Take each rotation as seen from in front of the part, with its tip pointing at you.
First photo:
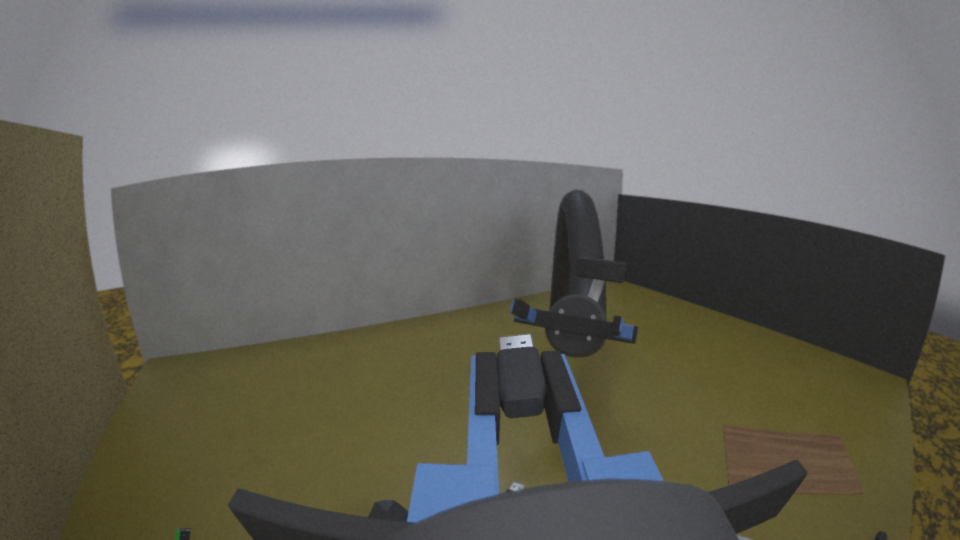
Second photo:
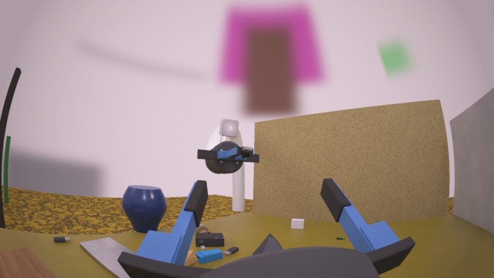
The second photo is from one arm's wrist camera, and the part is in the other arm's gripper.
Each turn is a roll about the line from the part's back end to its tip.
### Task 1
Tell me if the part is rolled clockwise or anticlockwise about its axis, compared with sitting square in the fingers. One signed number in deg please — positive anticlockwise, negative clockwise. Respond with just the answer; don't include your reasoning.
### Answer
-7

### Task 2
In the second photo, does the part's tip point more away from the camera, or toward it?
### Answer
toward

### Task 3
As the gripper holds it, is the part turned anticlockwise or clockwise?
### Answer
clockwise
